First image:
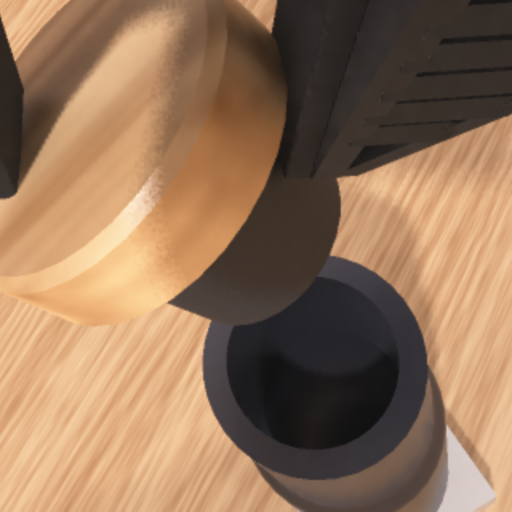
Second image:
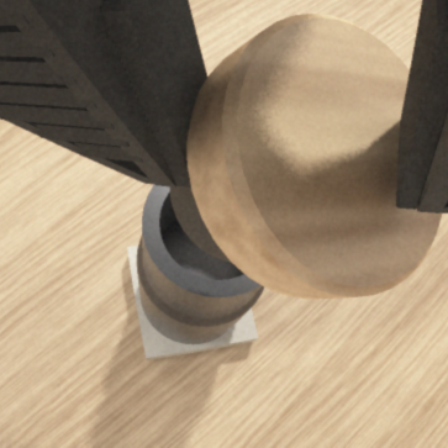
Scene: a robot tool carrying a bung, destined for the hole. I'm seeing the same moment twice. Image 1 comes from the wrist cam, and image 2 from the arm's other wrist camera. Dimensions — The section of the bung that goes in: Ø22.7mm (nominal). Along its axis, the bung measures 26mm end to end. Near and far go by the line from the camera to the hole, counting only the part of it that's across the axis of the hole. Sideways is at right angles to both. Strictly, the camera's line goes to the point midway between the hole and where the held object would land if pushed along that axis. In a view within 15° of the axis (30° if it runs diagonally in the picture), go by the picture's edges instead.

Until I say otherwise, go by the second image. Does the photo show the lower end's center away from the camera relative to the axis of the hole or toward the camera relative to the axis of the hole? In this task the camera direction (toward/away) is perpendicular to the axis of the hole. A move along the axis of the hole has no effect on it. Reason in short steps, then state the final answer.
The second image: lower end at x=236, y=189, hole at x=217, y=223
The first image: lower end at x=251, y=226, hole at x=309, y=357
Let g be the gap along the axis, d the offset away from the second image's camera, and s the offset to the right in the second image
s ≈ 1.0 mm
In the second image it looks 5.6 mm out along the axis: 0.33 g + 0.94 d - 0.01 s = 5.6
In the first image it looks 14.0 mm out along the axis: 0.31 g - 0.84 d + 0.45 s = 14.0
Solving: g = 30.7 mm, d = -4.8 mm
Answer: Toward
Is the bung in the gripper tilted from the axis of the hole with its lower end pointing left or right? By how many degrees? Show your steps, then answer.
Lower end at x=236, y=189
20 mm back along its center line: x=324, y=158
If it were straight, that would be at x=264, y=123
The difference has a component of 70.3 px right
At about 8.86 px/mm, that's 70.3 / 8.86 = 7.9 mm
Its top leans asin(7.9 / 20) = 23° that way, so its lower end points left
Answer: Left, 23°
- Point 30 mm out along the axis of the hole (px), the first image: x=261, y=272
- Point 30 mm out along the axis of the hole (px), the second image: x=240, y=160
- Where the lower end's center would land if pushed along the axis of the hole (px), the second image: x=213, y=247
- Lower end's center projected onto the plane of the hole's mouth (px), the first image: x=301, y=321
